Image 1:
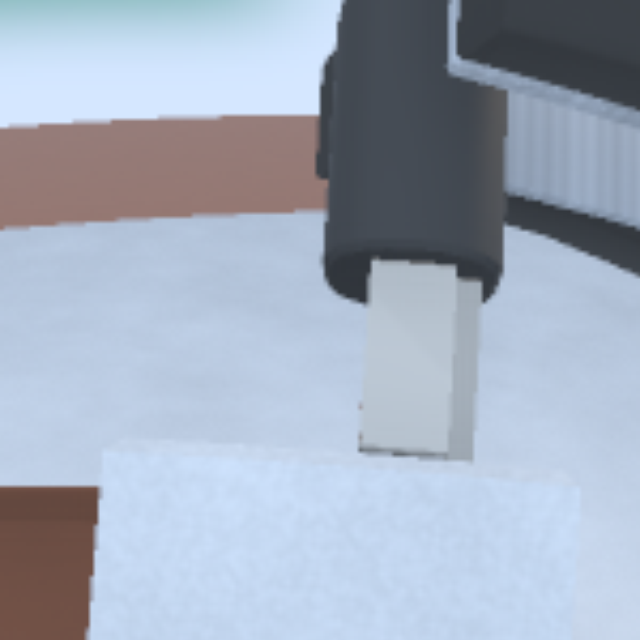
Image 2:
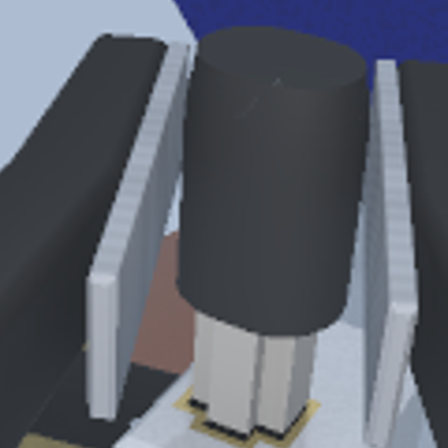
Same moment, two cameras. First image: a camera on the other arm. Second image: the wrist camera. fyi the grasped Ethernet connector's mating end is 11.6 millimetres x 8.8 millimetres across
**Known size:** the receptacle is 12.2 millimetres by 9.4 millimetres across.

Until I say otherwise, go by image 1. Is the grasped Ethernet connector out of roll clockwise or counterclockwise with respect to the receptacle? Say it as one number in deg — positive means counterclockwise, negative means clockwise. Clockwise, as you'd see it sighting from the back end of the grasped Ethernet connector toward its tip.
0.0
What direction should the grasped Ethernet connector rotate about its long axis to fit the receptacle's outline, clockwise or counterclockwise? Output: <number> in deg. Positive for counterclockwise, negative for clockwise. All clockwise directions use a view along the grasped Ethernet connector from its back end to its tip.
0.0
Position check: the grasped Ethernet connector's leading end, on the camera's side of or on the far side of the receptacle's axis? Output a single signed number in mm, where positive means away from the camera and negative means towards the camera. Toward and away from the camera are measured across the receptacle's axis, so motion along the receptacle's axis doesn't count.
0.2
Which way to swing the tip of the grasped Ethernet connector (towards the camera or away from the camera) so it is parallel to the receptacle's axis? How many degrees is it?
away, 0.3°
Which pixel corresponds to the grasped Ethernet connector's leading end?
[400, 464]
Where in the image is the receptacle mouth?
[399, 473]
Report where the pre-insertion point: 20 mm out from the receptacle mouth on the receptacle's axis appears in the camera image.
[413, 232]
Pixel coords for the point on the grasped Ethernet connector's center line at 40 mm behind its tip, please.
[422, 11]
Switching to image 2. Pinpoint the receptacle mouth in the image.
[247, 405]
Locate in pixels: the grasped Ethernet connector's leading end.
[250, 400]
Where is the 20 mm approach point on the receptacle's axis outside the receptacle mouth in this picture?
[260, 260]
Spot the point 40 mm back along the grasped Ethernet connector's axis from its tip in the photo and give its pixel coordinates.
[279, 80]
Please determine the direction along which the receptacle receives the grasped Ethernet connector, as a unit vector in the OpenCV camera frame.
[-0.02, 0.91, 0.42]
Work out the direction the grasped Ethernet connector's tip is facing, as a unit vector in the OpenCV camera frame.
[-0.02, 0.91, 0.42]
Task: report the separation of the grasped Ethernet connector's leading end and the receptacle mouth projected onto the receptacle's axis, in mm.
0.8 mm
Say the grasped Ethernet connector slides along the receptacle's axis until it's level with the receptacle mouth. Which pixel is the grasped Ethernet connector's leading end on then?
[249, 406]
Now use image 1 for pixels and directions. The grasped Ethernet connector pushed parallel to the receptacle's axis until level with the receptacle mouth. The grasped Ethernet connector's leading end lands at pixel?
[399, 474]
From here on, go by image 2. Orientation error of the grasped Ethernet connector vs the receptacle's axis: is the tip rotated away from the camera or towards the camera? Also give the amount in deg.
away, 0.1°
